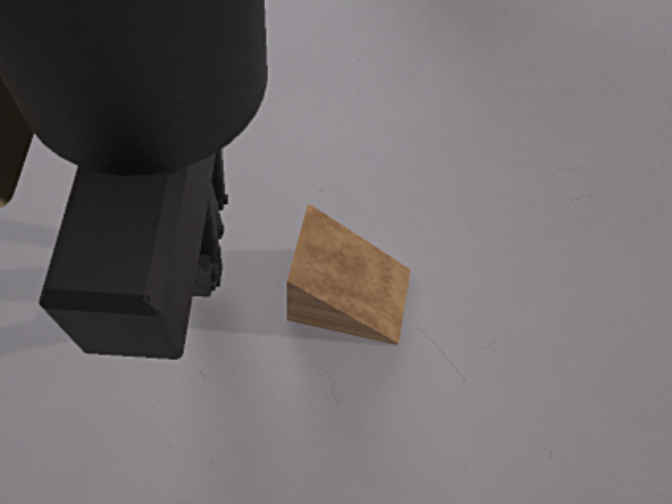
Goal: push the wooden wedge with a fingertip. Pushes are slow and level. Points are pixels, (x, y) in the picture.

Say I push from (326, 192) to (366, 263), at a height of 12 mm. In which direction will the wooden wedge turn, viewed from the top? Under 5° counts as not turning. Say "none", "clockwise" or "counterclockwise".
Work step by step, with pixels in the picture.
In the picture, it goes mostly down.
The center of mass is at (336, 279).
The push's line passes right of the center of mass.
Pushing down, right of the center of mass, turns it clockwise.
Answer: clockwise
